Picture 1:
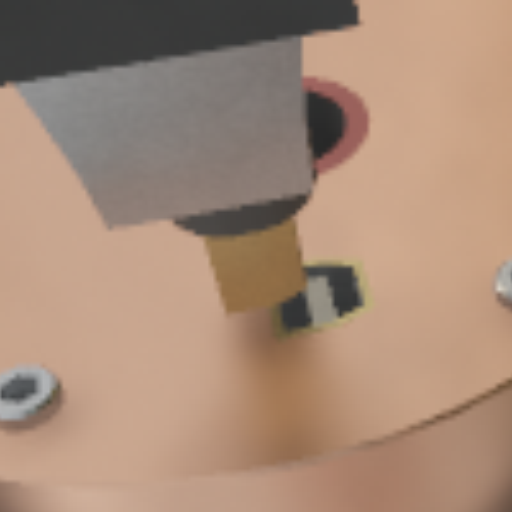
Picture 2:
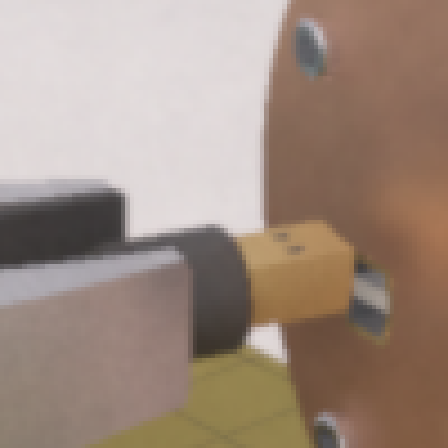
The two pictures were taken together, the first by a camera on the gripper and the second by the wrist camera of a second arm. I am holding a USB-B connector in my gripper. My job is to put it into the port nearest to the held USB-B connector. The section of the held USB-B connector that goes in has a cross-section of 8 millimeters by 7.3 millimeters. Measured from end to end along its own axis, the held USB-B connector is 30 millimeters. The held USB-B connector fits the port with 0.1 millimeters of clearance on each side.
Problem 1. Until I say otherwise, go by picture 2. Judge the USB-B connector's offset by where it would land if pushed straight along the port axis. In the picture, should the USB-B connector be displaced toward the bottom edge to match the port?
Yes
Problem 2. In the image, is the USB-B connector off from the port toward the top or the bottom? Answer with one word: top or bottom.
top
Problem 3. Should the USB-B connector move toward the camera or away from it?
away
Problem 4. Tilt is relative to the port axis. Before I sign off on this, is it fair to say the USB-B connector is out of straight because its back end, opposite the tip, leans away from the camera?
Yes
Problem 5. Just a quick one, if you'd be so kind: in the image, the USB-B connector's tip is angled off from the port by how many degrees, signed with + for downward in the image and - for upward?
+6°
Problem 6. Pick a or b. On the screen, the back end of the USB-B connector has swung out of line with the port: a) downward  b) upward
b
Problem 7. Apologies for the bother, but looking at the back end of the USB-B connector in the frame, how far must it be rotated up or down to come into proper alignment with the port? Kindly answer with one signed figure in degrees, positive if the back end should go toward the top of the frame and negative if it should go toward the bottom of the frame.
-6°
